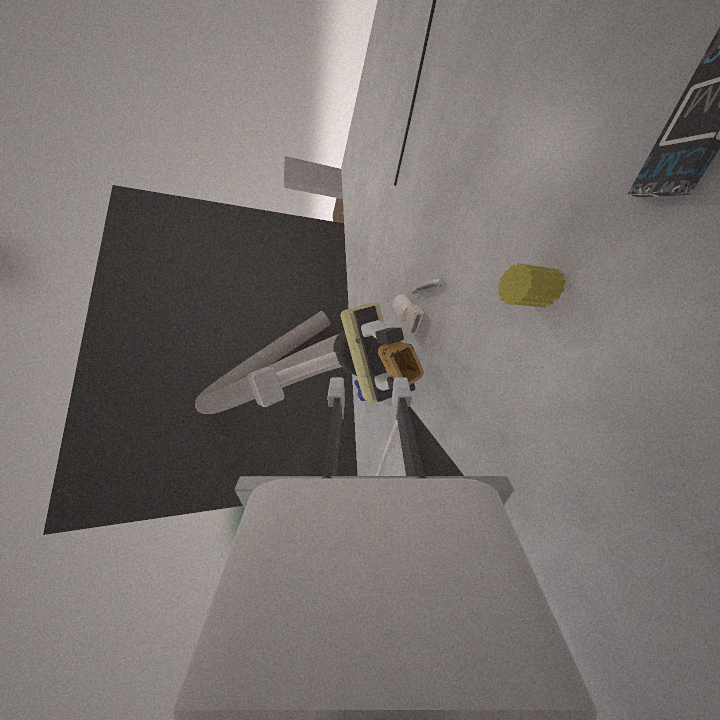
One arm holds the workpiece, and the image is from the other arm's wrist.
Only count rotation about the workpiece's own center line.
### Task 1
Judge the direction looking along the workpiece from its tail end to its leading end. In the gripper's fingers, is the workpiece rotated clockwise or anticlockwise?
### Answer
Clockwise

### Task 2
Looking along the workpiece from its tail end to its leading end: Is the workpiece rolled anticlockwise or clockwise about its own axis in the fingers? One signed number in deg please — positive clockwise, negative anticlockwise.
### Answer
+13

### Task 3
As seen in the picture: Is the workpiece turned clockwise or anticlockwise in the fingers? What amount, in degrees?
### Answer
13° anticlockwise
